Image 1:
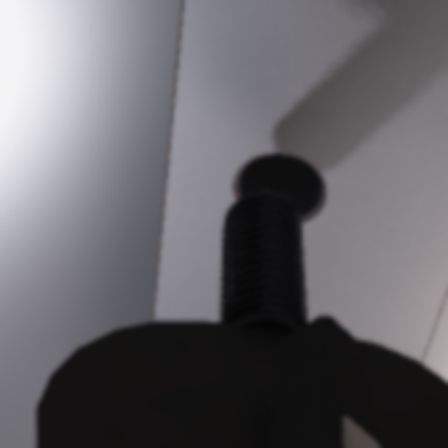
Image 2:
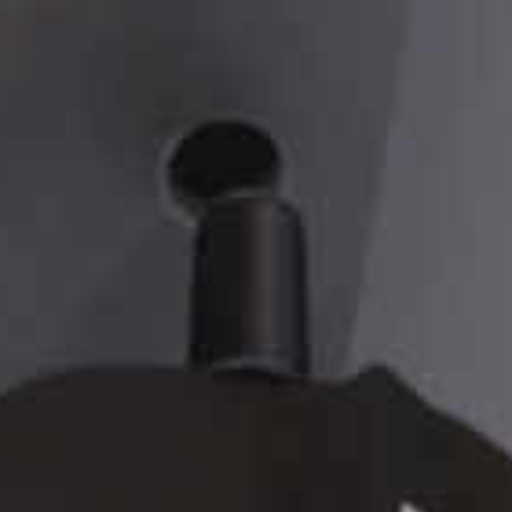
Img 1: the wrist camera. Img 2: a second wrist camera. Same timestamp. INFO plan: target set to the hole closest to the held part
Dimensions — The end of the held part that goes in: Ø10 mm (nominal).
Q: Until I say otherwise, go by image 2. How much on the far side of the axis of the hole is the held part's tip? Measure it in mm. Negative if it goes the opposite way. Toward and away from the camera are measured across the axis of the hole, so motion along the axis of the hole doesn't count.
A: +1.8
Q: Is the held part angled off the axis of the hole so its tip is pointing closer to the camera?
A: Yes
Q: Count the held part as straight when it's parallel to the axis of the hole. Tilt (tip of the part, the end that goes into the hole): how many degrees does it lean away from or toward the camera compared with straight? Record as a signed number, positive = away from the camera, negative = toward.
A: -5°
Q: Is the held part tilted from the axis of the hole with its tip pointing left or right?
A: Right
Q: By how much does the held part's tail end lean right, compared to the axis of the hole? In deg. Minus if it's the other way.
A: -9
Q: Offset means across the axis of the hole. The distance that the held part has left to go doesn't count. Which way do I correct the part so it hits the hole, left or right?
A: left
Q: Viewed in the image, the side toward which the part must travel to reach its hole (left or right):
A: Left
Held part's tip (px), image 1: x=262, y=223
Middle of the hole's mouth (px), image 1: x=279, y=190
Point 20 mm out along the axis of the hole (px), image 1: x=260, y=299
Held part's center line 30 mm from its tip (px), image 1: x=264, y=388
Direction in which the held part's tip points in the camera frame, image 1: [0.00, -0.64, 0.77]
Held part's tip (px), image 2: x=250, y=232
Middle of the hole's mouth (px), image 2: x=226, y=176
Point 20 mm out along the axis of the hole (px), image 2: x=252, y=280
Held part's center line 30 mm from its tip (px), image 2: x=246, y=460
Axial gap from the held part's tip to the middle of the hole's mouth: 8.4 mm
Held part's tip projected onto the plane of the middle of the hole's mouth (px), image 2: x=239, y=191
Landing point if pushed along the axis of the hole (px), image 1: x=270, y=180
